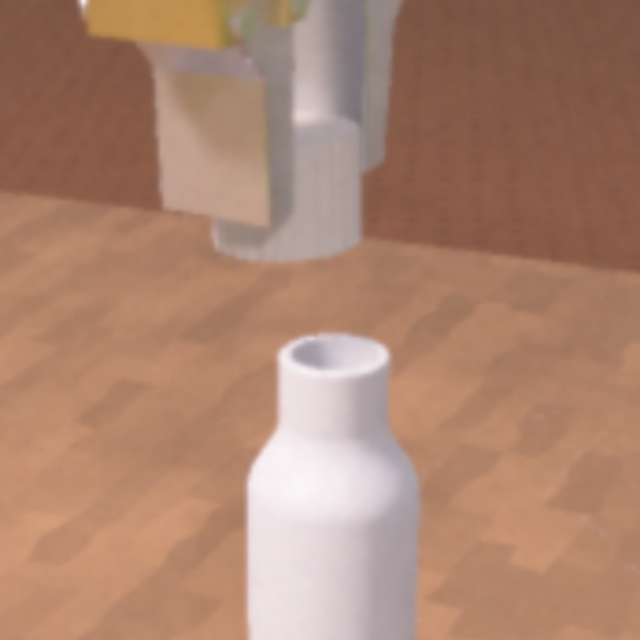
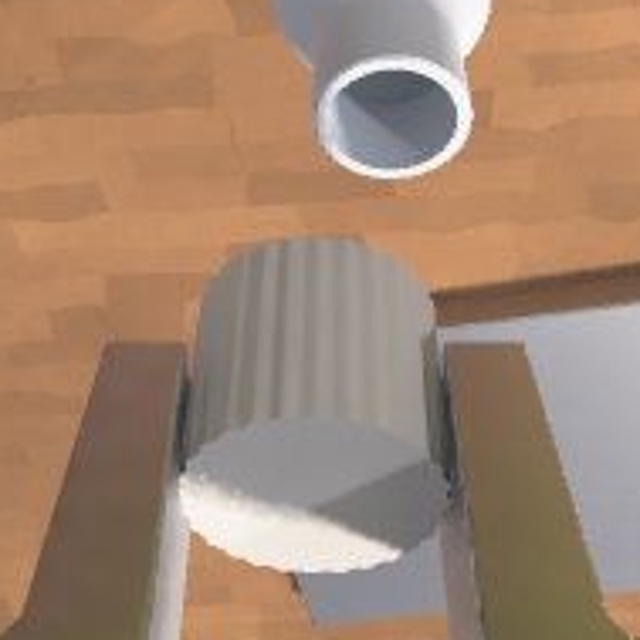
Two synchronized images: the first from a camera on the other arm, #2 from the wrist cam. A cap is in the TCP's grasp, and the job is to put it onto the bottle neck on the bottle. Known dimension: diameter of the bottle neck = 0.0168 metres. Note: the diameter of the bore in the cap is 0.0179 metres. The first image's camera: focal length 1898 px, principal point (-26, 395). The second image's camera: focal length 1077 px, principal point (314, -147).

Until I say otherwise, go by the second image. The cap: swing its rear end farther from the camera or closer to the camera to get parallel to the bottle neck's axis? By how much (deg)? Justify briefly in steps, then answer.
If it were straight, the cap would be seen about 50° from end-on
It's seen about 53° from end-on
Its rear end leans 53 - 50 = 3° farther from the camera, so its leading end points closer to the camera
Answer: 3° closer
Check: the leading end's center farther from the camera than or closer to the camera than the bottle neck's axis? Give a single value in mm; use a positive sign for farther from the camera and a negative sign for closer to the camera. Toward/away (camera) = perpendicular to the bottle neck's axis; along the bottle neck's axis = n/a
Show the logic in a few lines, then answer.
The second image: leading end at (317, 317), bottle neck at (392, 120)
The first image: leading end at (287, 239), bottle neck at (334, 353)
Let g be the gap along the axis, d the offset away from the second image's camera, and s the offset to the right in the second image
s ≈ -8.5 mm
In the second image it looks 18.3 mm out along the axis: 0.66 g + 0.75 d + 0.04 s = 18.3
In the first image it looks -7.6 mm across the axis (right is positive): -0.91 d - 0.42 s = -7.6
Solving: g = 14.3 mm, d = 12.3 mm
Answer: 12.3
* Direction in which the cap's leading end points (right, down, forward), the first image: [0.09, 0.93, 0.36]
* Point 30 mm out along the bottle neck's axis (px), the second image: (414, 372)
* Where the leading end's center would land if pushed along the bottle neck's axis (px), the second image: (317, 209)
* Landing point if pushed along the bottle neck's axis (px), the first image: (287, 323)
